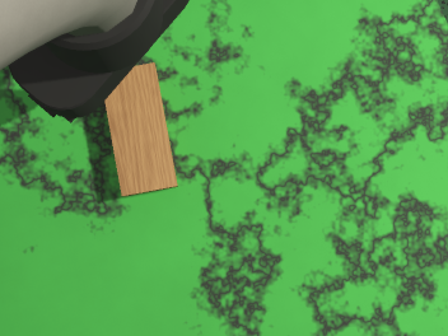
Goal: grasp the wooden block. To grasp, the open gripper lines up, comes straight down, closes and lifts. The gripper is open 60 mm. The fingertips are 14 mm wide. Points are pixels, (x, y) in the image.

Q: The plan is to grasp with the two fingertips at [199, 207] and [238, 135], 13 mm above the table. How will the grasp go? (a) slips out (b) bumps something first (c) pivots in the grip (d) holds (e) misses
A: e
